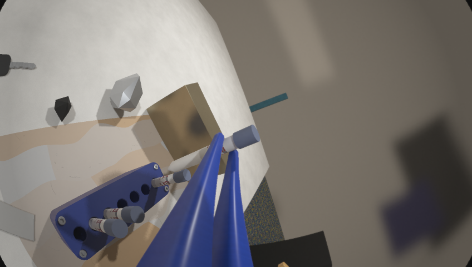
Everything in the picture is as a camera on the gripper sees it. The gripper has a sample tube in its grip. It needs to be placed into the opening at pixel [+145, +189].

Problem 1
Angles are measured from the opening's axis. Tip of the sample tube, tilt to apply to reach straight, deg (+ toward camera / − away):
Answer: 6°

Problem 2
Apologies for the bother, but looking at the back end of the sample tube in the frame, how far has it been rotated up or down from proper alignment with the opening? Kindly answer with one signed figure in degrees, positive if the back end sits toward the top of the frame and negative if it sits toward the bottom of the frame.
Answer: +3°

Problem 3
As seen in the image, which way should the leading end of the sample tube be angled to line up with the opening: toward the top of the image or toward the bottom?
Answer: top

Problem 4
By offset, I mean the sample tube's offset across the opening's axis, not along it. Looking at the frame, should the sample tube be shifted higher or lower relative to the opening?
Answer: Lower

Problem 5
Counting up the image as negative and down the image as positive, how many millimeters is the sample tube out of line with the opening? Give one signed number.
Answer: -11.2 mm
